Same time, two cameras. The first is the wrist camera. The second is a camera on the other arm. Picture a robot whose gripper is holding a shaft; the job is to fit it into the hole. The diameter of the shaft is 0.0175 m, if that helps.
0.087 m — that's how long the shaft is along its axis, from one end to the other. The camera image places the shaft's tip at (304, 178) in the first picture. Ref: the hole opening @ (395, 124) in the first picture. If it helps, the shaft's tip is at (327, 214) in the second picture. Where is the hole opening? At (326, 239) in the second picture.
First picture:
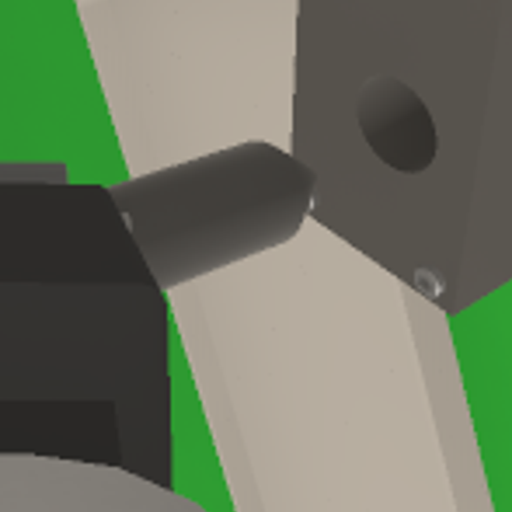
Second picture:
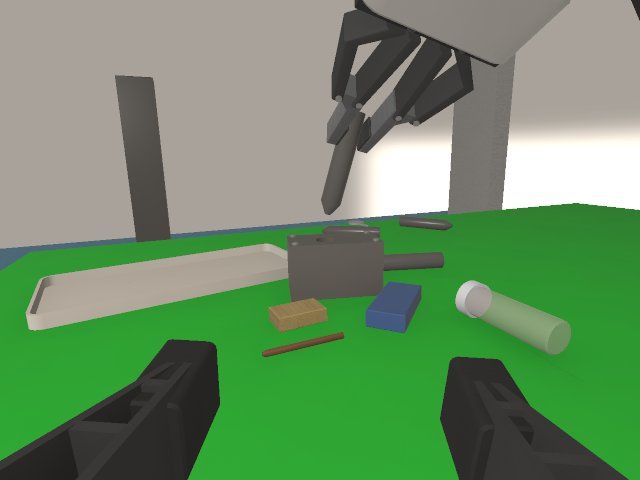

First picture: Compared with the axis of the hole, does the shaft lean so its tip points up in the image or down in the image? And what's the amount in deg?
Down, 6°
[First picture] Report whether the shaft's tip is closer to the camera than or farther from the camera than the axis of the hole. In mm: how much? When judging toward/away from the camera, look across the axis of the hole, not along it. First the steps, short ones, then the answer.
The first picture: tip at (304, 178), hole at (395, 124)
The second picture: tip at (327, 214), hole at (326, 239)
Let g be the gap along the axis, d the offset away from the first picture's camera, and s the offset downward in the first picture
s ≈ 0.6 mm
In the first picture it looks 17.0 mm out along the axis: 0.79 g + 0.61 d = 17.0
In the second picture it looks 1.2 mm across the axis (right is positive): -0.84 d - 0.54 s = 1.2
Solving: g = 22.9 mm, d = -1.8 mm
So: Closer, 1.8 mm
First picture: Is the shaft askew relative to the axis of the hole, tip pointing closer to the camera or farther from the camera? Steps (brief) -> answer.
If it were straight, the shaft would be seen about 56° from end-on
It's seen about 42° from end-on
Its tail end leans 56 - 42 = 14° closer to the camera, so its tip points farther from the camera
So: Farther
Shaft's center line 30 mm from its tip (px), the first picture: (179, 223)
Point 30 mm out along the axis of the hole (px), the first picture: (266, 195)
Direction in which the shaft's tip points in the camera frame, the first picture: [0.78, -0.24, 0.58]
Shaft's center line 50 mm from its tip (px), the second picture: (342, 156)
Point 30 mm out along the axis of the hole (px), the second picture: (326, 205)
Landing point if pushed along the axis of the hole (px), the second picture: (327, 240)
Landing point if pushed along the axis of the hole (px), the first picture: (402, 124)
